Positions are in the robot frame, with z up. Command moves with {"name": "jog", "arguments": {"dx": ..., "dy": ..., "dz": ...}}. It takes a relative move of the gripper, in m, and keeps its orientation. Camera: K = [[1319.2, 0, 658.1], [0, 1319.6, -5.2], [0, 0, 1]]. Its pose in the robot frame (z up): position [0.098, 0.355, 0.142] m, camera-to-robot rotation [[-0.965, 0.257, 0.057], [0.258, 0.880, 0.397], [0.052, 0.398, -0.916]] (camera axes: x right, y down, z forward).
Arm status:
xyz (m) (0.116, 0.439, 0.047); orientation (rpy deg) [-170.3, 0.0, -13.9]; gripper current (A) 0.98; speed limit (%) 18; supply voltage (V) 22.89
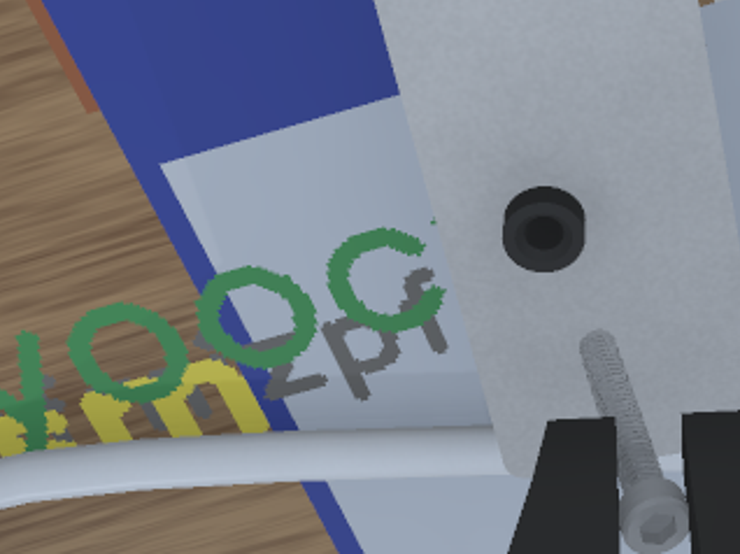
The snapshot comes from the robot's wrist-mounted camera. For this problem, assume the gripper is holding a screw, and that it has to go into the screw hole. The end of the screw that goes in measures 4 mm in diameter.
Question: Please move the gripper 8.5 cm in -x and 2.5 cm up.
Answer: {"name": "jog", "arguments": {"dx": -0.085, "dy": 0.000, "dz": 0.025}}
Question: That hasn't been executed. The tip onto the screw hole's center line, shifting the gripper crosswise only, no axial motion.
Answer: {"name": "jog", "arguments": {"dx": 0.003, "dy": -0.010, "dz": 0.000}}
